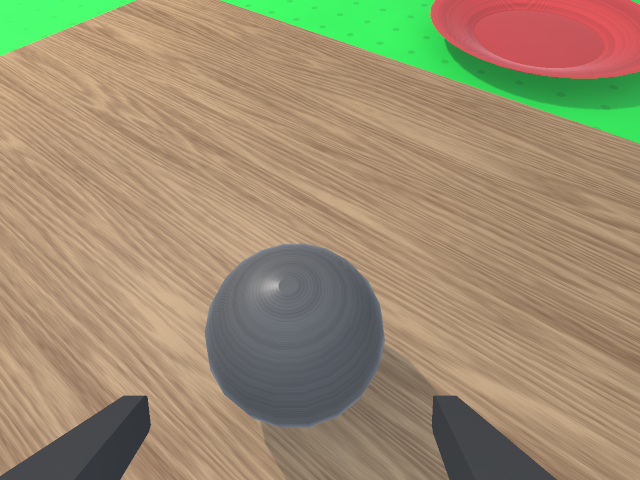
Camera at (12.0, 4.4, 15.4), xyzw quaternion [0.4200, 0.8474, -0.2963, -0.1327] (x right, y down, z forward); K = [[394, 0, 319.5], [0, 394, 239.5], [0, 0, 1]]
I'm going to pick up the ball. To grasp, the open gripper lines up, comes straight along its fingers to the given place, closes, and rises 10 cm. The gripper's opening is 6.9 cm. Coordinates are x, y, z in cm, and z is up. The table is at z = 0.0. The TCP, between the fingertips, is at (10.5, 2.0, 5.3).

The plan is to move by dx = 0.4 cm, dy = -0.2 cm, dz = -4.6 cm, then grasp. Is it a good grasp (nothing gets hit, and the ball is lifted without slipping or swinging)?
No

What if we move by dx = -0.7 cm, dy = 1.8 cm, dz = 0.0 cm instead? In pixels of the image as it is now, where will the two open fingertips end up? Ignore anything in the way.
(222, 433) and (518, 434)

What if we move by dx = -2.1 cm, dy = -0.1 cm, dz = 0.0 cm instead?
(208, 343) and (464, 343)
